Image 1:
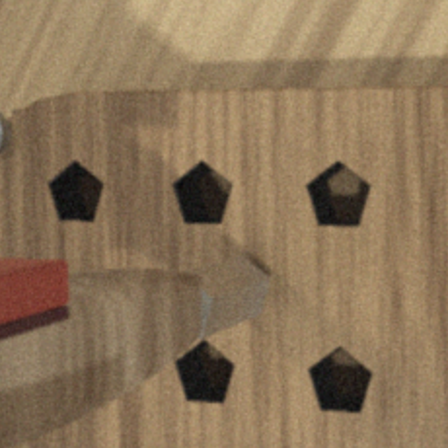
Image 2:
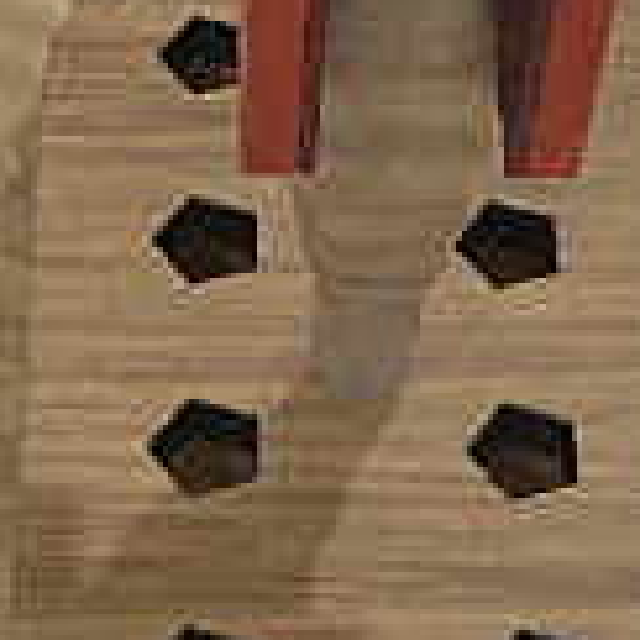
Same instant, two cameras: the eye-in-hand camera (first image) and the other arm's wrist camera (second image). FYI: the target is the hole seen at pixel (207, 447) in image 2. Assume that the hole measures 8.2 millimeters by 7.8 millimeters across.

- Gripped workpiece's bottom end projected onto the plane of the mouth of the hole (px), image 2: (361, 372)
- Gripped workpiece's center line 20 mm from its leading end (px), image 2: (381, 208)
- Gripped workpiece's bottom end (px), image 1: (244, 287)
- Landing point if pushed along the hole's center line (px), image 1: (250, 284)
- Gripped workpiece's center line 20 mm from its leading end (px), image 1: (128, 326)
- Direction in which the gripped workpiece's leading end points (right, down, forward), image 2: [-0.02, 0.54, 0.84]
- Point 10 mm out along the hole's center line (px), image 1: (151, 202)
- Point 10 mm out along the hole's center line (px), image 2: (210, 370)
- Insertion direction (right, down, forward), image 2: [-0.03, 0.59, 0.81]
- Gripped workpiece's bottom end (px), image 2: (363, 360)

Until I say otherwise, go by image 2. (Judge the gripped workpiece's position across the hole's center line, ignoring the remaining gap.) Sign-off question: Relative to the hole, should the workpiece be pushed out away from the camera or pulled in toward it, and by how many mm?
In toward the camera, 7.6 mm

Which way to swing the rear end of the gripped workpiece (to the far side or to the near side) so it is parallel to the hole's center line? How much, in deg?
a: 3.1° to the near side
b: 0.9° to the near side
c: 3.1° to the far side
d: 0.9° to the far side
c

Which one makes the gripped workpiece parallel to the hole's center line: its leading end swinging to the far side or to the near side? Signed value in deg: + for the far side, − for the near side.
-3.1
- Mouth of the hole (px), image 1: (202, 195)
